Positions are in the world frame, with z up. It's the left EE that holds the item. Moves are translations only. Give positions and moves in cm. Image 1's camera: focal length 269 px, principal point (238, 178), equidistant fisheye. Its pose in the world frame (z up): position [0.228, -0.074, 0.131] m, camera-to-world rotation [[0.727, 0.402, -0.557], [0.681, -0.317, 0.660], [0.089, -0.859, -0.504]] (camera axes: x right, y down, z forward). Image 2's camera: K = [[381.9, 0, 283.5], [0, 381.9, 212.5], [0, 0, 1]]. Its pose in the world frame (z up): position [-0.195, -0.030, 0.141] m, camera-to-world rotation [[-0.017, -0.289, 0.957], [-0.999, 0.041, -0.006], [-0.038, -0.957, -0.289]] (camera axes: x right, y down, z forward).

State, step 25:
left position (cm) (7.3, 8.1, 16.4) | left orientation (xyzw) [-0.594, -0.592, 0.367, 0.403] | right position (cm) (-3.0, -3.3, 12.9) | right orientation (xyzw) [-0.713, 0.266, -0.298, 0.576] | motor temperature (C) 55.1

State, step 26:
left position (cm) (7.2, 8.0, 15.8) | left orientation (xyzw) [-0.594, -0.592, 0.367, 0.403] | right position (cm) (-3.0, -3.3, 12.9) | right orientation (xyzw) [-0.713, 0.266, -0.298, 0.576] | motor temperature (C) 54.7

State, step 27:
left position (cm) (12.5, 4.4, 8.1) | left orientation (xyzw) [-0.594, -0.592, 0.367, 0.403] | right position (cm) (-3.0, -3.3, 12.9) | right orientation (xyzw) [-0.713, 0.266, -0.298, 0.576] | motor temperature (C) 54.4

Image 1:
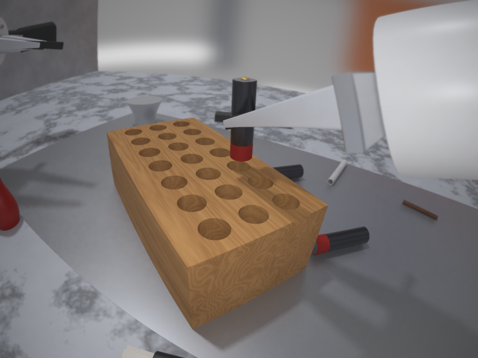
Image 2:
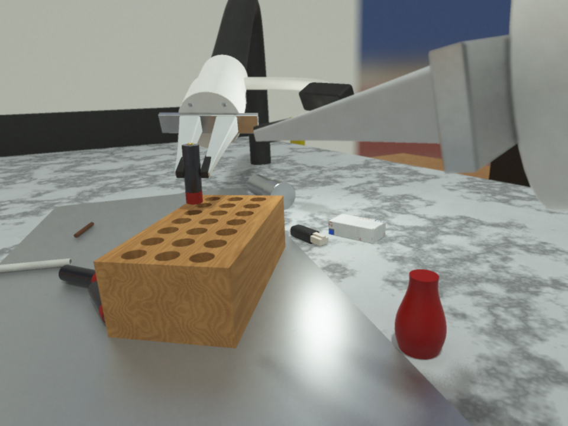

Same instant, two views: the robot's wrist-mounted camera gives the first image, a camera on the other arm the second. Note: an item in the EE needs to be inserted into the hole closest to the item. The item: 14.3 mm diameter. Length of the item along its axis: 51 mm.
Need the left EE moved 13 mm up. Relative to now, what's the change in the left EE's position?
(0.0, 0.0, 1.3)
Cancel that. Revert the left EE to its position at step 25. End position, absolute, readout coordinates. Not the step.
(7.3, 8.1, 16.4)
